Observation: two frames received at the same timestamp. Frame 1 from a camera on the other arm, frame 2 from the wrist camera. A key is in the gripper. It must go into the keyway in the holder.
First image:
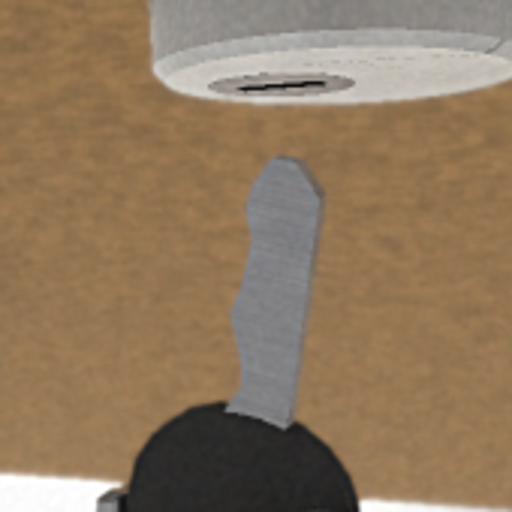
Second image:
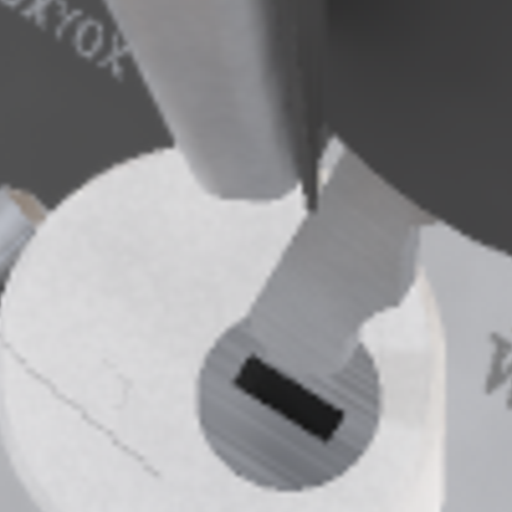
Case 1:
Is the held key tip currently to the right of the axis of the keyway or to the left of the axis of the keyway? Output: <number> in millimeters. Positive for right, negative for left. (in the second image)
0.9
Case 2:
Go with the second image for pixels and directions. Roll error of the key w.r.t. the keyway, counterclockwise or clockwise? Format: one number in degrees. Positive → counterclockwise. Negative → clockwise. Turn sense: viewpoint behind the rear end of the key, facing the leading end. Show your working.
Across its leading end, its midline runs from (277, 344) to (305, 364)
Matched to the keyway, that would run from (277, 344) to (305, 365)
So it's rolled about 2° counterclockwise
Answer: 2
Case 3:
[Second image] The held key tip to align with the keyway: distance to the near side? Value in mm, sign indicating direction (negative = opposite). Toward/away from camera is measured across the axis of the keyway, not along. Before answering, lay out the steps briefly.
The second image: leading end at (291, 354), keyway at (289, 399)
The first image: leading end at (288, 158), keyway at (281, 85)
Let g be the gap along the axis, d the offset away from the second image's camera, and s the offset to the right in the second image
s ≈ 0.9 mm
In the second image it looks 3.0 mm out along the axis: 0.31 g + 0.95 d - 0.01 s = 3.0
In the first image it looks 6.8 mm out along the axis: 0.99 g + 0.07 d + 0.13 s = 6.8
Solving: g = 6.7 mm, d = 1.0 mm
Answer: 1.0
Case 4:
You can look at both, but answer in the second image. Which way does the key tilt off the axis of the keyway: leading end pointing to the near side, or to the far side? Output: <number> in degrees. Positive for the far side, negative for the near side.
0
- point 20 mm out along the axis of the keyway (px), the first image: (287, 294)
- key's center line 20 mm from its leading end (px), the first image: (264, 345)
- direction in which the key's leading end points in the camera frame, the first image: [0.13, -0.87, -0.47]
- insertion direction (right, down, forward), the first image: [-0.03, -0.98, -0.18]
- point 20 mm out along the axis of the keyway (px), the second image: (268, 305)
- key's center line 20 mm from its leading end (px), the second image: (374, 232)
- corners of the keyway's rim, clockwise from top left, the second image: (250, 353), (346, 413), (327, 444), (231, 383)
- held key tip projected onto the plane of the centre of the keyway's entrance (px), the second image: (297, 383)
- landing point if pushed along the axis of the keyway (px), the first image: (286, 87)
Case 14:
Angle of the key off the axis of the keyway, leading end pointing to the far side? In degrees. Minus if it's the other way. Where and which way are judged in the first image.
-18
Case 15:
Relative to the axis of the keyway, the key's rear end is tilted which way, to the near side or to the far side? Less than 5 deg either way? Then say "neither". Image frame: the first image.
far side
